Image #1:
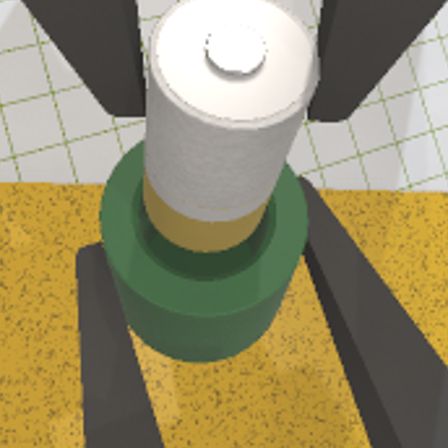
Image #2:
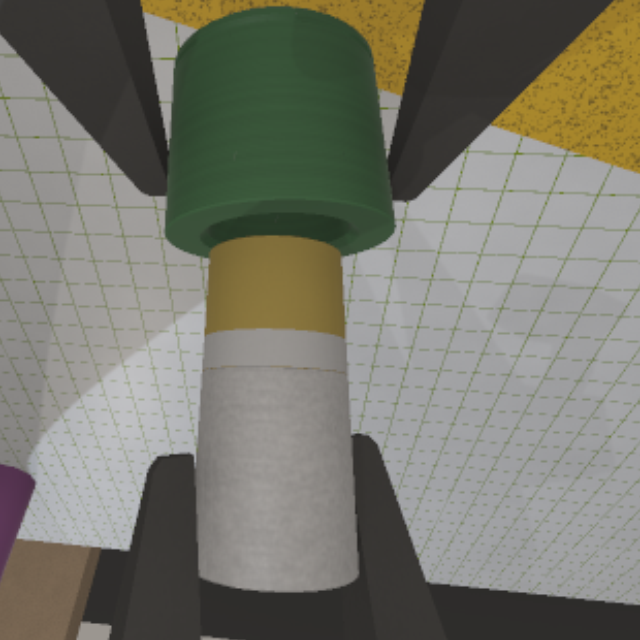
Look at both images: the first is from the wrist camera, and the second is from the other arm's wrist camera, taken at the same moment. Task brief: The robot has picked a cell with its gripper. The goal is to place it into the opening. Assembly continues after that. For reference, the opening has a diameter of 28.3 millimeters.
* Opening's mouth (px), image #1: (204, 209)
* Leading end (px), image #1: (204, 193)
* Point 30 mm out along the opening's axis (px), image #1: (210, 136)
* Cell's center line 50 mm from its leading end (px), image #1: (235, 52)
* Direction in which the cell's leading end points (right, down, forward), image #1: [-0.08, 0.56, 0.82]
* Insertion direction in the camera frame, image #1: [-0.02, 0.59, 0.81]
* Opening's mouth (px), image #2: (279, 238)
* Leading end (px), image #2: (275, 255)
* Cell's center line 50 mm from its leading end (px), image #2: (273, 569)
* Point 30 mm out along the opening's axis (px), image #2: (285, 406)
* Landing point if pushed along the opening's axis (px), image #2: (274, 241)
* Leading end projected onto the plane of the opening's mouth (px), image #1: (204, 199)
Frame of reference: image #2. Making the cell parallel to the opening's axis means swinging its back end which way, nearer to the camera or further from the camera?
Further
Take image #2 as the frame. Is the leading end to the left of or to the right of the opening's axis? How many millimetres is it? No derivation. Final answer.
Left, 1 mm
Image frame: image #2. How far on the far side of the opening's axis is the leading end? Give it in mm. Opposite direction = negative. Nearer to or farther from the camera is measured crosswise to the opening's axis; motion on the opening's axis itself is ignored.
+2
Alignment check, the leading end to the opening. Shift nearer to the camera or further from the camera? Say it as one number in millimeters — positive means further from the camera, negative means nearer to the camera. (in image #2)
-2
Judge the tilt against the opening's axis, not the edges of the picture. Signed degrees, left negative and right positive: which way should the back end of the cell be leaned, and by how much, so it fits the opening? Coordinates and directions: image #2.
+2°
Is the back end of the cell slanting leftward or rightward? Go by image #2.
It slants leftward.
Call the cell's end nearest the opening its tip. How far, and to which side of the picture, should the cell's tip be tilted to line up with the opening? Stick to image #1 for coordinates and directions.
3° to the right
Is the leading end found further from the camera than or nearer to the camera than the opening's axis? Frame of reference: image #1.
Further
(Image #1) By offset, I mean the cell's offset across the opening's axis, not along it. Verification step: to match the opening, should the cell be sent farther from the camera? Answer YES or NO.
NO
